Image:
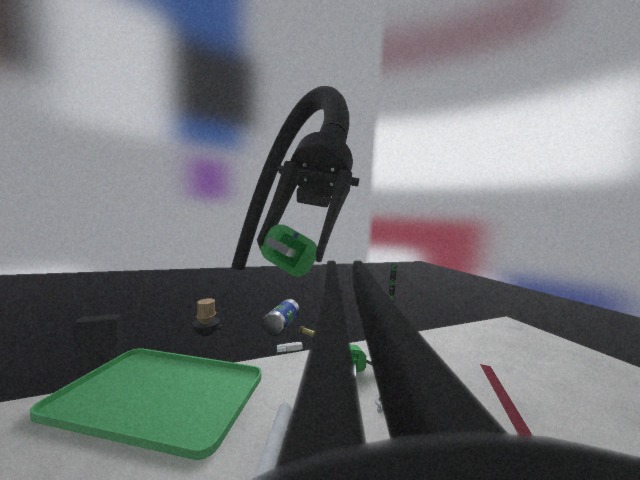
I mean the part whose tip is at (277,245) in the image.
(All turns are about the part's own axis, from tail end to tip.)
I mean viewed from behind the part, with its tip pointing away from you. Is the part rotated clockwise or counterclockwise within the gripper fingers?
Counterclockwise

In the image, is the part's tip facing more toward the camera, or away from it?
Toward

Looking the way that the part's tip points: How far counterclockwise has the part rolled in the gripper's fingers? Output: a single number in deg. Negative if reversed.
18.7
